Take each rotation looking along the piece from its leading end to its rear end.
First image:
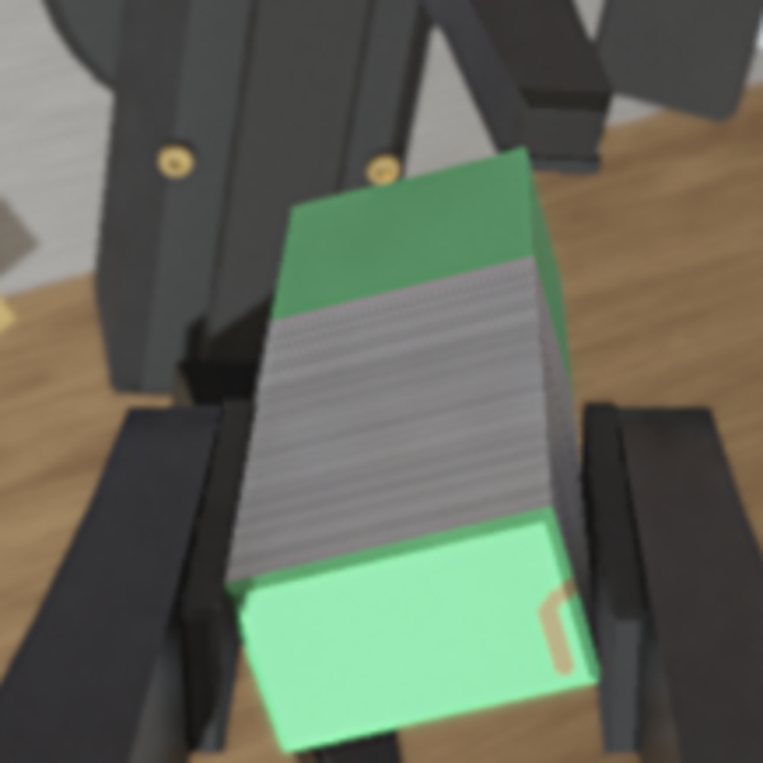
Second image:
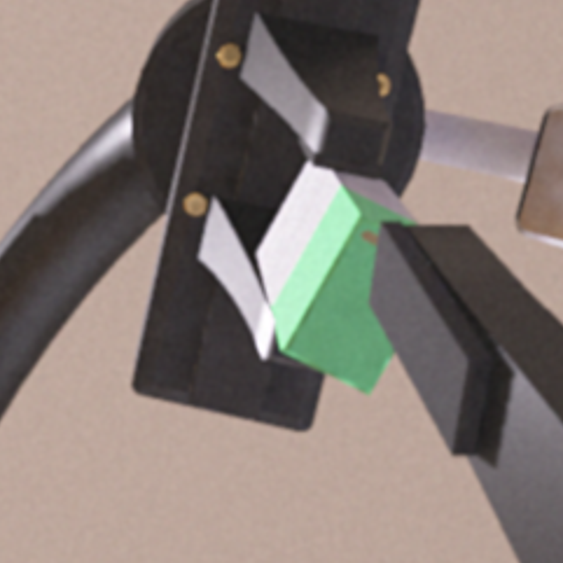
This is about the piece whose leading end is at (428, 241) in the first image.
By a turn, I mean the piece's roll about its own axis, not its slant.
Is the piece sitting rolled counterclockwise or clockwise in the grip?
Clockwise
